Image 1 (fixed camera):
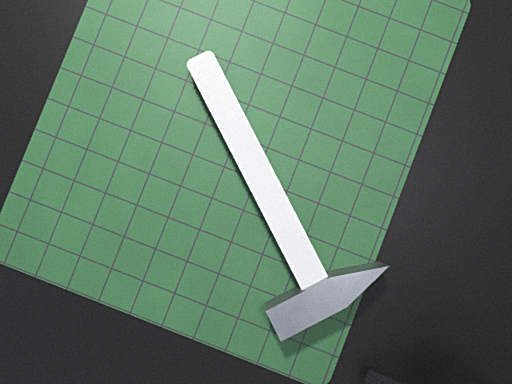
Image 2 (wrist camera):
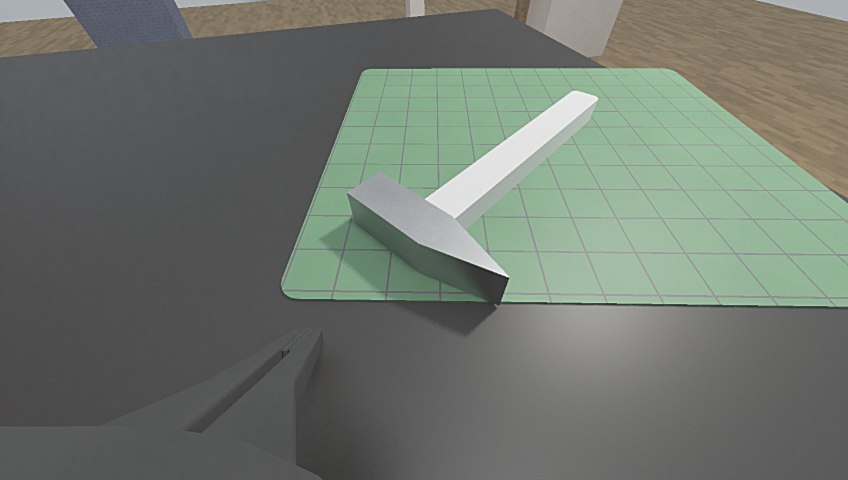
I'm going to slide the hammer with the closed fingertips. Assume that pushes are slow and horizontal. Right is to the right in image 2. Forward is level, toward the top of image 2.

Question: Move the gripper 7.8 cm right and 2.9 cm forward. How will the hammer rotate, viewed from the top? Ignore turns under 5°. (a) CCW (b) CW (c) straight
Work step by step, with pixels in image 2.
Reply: The push goes from [309, 336] to [489, 276].
In image 2, it goes mostly right.
The center of mass is at [430, 218].
The push's line passes below the center of mass.
Pushing right, below the center of mass, turns it counterclockwise.
Answer: a

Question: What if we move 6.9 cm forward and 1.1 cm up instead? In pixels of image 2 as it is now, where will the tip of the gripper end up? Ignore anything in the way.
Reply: [335, 202]

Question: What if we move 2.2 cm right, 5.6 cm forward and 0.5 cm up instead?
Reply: [375, 228]

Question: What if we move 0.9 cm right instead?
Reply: [331, 336]
